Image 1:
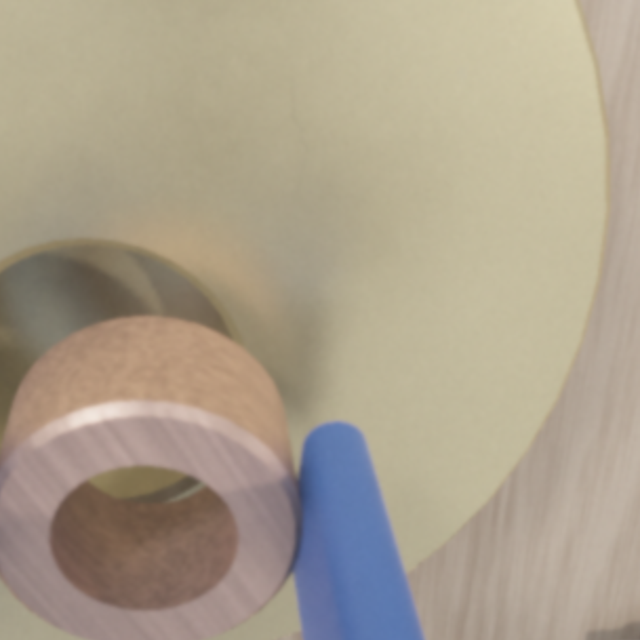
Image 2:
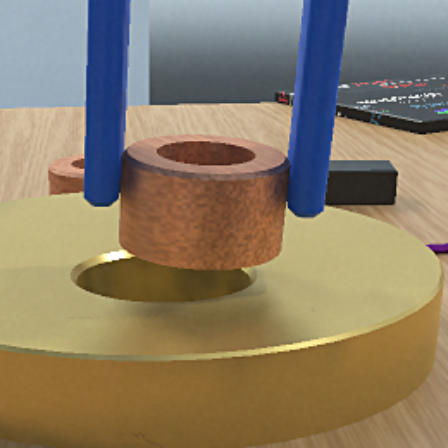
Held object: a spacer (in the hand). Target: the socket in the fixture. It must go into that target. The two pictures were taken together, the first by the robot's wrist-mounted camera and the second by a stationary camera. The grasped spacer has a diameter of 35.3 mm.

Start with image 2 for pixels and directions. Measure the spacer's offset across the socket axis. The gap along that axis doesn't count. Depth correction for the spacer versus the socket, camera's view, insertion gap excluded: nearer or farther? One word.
farther
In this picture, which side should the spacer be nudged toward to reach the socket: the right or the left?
It should be nudged toward the left.
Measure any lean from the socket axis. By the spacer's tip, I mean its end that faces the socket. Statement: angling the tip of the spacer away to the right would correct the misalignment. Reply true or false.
true
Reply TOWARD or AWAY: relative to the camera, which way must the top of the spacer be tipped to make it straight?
AWAY
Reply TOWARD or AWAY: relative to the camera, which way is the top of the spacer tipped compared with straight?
TOWARD
